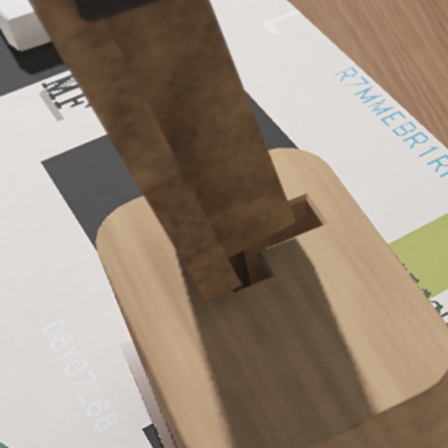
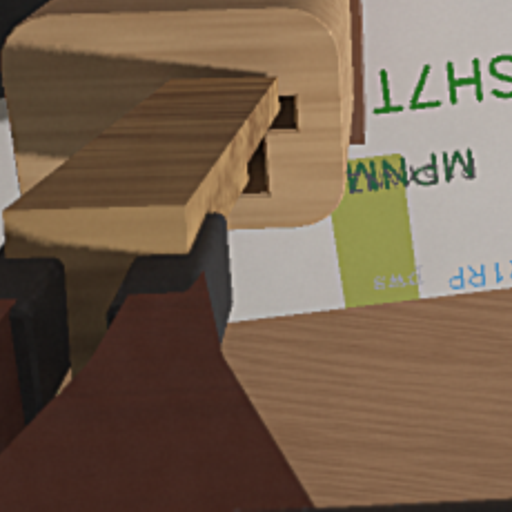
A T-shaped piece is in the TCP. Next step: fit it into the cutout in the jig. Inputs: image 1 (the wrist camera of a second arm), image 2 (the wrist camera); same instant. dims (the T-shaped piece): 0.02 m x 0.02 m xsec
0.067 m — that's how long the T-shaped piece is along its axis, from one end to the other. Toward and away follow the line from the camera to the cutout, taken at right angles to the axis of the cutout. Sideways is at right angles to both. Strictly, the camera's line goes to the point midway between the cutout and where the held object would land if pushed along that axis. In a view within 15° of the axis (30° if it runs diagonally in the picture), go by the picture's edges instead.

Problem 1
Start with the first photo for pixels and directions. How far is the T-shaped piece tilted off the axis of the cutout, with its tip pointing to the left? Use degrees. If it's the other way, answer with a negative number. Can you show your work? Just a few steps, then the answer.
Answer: Tip at x=237, y=235
30 mm back along its center line: x=178, y=115
If it were straight, that would be at x=208, y=100
The difference has a component of 31.8 px to the left
At about 6.81 px/mm, that's 31.8 / 6.81 = 4.7 mm
Its tail end leans asin(4.7 / 30) = 9° that way, so its tip points to the right
Answer: -9
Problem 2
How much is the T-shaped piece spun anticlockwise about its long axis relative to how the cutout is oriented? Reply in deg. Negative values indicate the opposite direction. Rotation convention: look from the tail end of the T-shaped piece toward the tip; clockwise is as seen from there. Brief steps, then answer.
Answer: Across its tip, its midline runs from x=185, y=262 to x=287, y=208
Matched to the cutout, that would run from x=185, y=262 to x=287, y=208
So it's rolled about 0°
Answer: 0
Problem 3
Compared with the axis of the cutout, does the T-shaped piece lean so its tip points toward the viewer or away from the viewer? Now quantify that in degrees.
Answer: Away, 4°
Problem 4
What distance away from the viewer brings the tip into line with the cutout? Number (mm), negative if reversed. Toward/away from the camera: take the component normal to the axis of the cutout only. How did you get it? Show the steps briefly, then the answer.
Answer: The first photo: tip at x=237, y=235, cutout at x=263, y=229
The second photo: tip at x=226, y=129, cutout at x=243, y=147
Let g be the gap along the axis, d the offset away from the first photo's camera, and s the offset to the right in the first photo
s ≈ -4.8 mm
In the first photo it looks -0.2 mm out along the axis: 0.69 g + 0.73 d + 0.02 s = -0.2
In the second photo it looks -4.1 mm across the axis (right is positive): 0.99 d + 0.11 s = -4.1
Solving: g = 3.7 mm, d = -3.6 mm
Answer: 3.6
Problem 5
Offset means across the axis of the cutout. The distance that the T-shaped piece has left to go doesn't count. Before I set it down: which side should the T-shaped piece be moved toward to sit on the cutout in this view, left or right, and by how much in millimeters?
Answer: Right, 4.8 millimeters
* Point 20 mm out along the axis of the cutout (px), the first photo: x=248, y=147
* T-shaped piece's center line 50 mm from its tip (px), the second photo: x=146, y=233
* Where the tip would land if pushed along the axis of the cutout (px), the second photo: x=230, y=122
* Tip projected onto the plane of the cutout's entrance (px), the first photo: x=239, y=249
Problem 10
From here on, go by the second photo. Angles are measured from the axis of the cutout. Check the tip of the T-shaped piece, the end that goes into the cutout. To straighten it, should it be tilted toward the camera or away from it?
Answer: Toward the camera
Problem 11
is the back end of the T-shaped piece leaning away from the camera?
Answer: no
